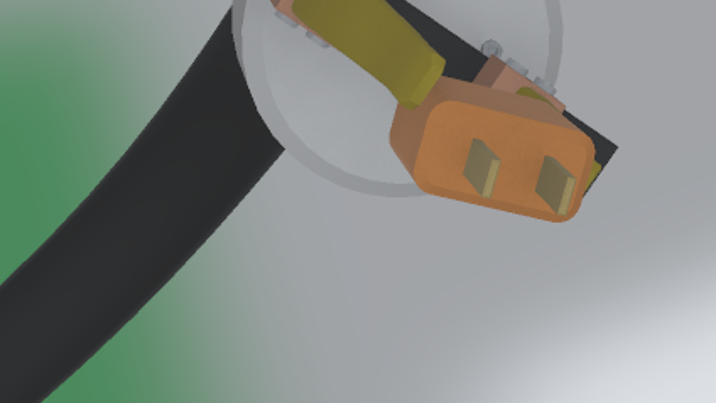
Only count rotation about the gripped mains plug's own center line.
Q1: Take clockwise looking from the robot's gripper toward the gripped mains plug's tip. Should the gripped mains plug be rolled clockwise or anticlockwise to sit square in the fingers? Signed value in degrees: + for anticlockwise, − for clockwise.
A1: 20
